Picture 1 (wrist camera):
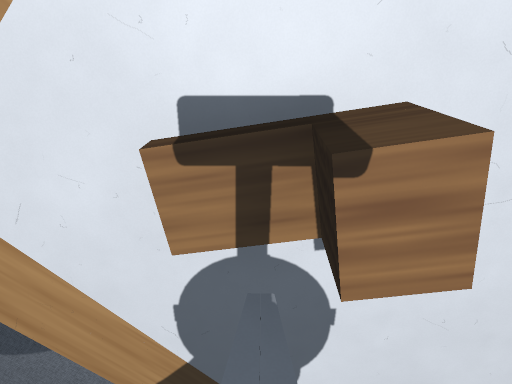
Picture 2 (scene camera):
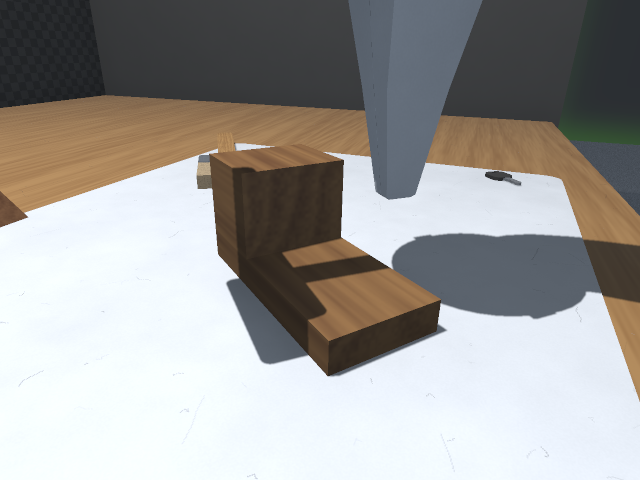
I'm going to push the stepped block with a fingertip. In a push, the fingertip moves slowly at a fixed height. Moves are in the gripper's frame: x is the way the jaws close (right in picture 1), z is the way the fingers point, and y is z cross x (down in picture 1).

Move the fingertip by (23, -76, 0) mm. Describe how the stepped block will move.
It slides, and turns clockwise by about 10° (seen from above).

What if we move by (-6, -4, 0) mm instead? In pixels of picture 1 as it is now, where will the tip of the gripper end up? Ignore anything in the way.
(247, 297)

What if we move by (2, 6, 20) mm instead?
(264, 284)

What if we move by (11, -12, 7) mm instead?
(287, 272)

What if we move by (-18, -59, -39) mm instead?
(184, 231)
